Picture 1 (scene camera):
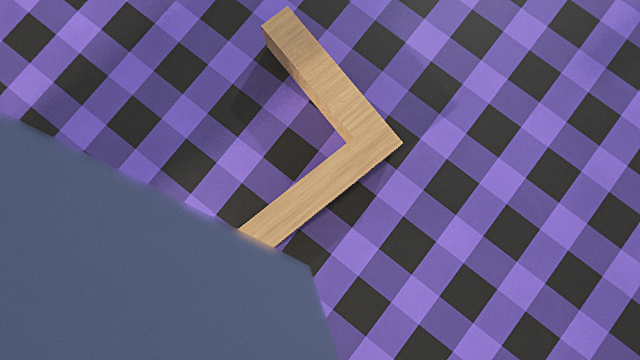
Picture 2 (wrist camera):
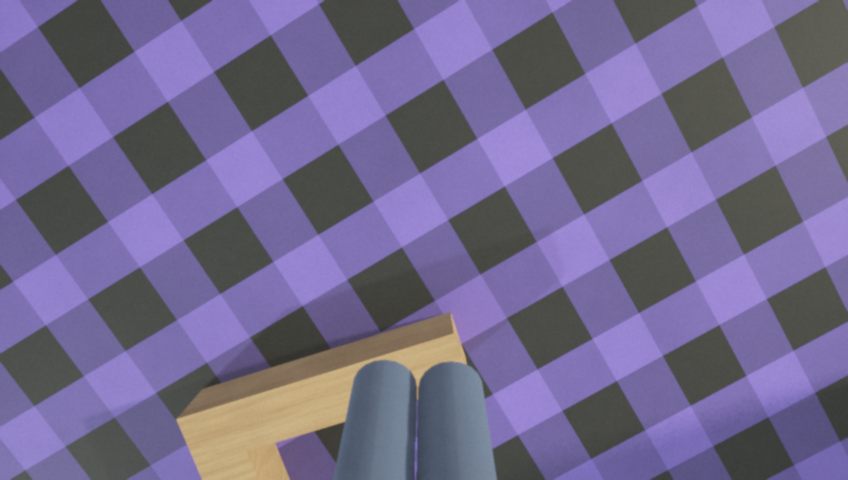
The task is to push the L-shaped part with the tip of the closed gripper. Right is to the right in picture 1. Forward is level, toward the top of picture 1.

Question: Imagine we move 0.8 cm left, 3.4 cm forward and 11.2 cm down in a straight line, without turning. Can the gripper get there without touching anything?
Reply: No.
